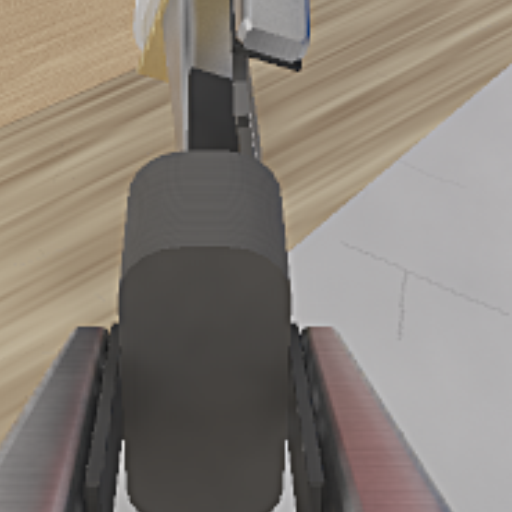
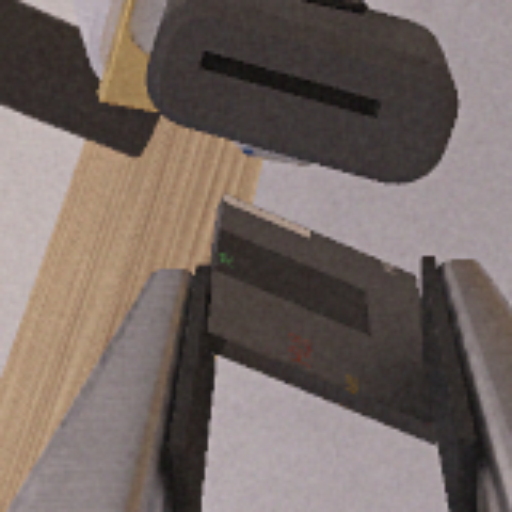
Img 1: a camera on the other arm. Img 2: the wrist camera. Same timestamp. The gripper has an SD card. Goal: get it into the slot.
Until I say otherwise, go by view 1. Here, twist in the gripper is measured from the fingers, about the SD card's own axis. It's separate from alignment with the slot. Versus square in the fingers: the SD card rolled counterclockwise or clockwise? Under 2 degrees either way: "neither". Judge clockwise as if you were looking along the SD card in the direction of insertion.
clockwise

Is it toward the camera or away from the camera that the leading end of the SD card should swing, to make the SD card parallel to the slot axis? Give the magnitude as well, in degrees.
0 degrees

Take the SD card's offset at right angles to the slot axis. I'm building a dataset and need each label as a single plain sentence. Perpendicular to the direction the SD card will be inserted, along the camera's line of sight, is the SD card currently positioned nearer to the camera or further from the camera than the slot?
It is positioned further from the camera.

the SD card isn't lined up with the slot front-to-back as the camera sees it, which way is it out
back, away from the camera

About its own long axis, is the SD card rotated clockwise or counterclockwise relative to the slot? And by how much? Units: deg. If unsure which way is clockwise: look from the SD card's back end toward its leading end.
8 degrees clockwise

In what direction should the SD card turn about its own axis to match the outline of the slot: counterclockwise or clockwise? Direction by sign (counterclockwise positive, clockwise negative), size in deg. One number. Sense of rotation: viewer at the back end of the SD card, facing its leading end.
8

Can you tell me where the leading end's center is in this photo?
(252, 184)

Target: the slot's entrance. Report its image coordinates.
(194, 269)

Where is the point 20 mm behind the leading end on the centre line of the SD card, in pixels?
(247, 116)

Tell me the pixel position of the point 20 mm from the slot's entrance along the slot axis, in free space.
(195, 181)

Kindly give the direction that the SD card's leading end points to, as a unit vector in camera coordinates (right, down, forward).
[0.00, 0.48, -0.88]

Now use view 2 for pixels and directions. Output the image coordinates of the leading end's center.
(317, 241)

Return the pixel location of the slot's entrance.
(290, 84)

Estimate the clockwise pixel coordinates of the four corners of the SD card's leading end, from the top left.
(224, 192), (415, 274), (407, 289), (216, 207)

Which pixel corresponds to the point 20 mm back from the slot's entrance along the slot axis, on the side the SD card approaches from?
(290, 137)

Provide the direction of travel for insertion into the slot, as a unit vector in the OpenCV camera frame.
[0.00, -0.25, 0.97]

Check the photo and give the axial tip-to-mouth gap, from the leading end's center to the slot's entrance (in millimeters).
28

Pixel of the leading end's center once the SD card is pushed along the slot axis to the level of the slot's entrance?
(313, 153)

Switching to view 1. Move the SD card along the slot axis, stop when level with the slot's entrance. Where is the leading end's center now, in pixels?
(259, 305)
